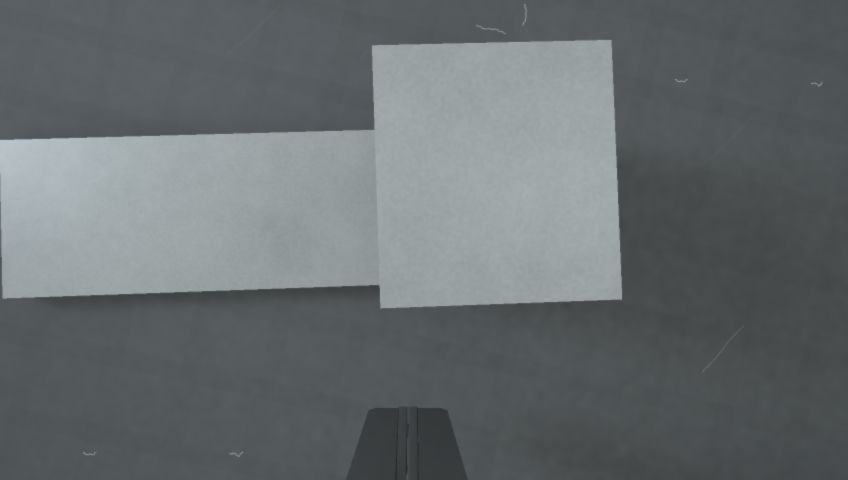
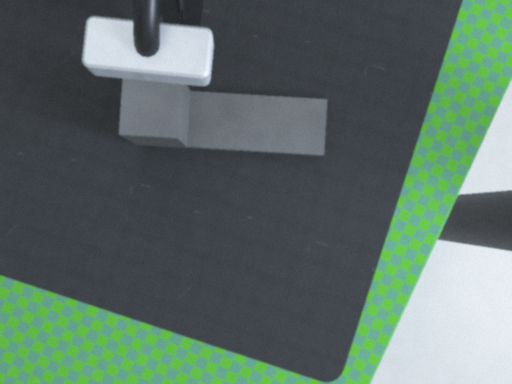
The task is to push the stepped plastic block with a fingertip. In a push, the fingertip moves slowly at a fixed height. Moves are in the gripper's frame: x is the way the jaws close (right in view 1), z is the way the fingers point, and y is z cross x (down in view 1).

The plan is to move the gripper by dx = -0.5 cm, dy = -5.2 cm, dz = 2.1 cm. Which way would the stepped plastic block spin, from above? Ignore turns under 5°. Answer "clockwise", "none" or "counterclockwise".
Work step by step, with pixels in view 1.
The push goes from (407, 419) to (391, 191).
In view 1, it goes mostly up.
The center of mass is at (391, 200).
The push's line passes through the center of mass.
Pushing up, through the center of mass, slides it with almost no turn.
Answer: none
